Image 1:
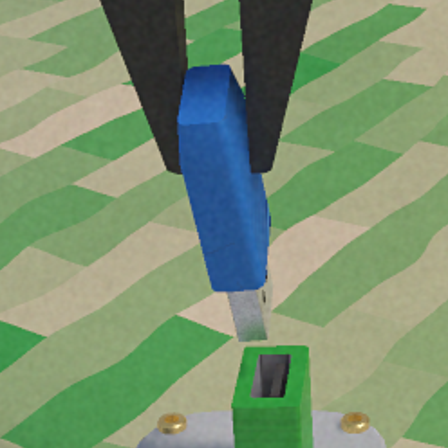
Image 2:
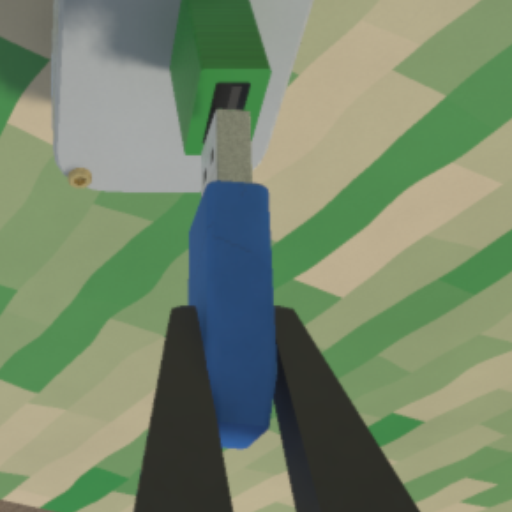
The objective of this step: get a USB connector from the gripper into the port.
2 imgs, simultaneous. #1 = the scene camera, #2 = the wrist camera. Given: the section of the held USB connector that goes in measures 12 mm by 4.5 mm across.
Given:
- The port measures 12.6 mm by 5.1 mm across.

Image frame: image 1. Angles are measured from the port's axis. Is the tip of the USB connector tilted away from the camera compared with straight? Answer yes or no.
yes
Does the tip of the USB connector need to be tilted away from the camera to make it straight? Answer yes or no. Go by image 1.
no
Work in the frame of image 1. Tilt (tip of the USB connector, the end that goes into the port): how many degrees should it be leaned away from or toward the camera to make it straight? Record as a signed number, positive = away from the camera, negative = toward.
-13.9°
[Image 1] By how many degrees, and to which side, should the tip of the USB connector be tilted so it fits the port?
7.0° to the left
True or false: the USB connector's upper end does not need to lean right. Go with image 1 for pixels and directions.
false
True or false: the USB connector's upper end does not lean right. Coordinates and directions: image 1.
true
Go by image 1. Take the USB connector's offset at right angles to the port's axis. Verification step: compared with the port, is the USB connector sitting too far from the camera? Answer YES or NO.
YES
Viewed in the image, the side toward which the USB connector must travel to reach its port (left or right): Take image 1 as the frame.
Right
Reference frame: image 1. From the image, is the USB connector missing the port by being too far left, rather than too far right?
Yes
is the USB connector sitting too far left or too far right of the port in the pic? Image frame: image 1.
too far left
